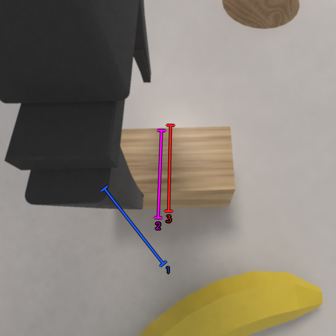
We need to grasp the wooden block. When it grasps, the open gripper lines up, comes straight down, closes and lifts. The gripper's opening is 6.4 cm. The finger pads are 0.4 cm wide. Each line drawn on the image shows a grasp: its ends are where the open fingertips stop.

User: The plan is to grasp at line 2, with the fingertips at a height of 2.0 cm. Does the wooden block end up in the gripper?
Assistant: Yes.
